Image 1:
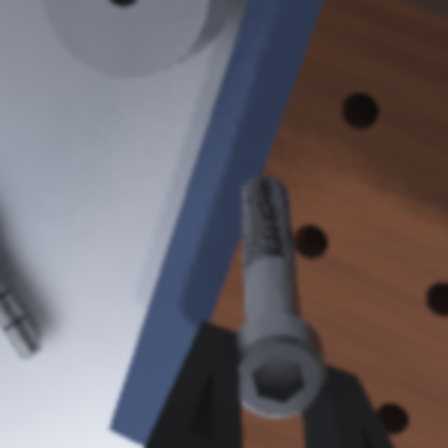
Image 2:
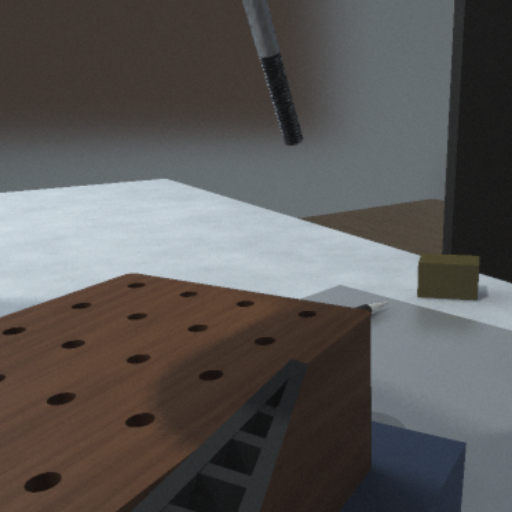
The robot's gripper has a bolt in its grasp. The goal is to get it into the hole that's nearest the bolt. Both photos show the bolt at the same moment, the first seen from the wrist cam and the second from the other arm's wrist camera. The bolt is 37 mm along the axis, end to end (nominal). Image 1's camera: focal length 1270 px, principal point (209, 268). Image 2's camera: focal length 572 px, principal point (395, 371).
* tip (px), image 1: (264, 195)
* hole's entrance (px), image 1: (360, 111)
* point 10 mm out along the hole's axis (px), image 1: (342, 125)
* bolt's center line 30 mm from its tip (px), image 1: (275, 335)
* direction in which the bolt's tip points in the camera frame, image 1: [0.01, -0.45, 0.89]
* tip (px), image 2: (294, 142)
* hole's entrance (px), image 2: (307, 314)
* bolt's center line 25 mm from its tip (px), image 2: (261, 25)
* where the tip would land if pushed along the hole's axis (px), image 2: (304, 313)
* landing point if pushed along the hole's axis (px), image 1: (357, 116)
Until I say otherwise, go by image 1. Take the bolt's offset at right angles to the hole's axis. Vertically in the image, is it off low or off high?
Low
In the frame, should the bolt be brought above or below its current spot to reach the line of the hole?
Above
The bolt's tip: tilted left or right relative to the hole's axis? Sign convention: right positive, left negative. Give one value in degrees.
-18
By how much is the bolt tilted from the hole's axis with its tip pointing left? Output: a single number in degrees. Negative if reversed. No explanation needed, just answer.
+18
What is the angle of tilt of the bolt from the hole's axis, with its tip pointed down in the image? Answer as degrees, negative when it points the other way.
-8
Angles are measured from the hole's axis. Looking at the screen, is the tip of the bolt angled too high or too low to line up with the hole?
Too high
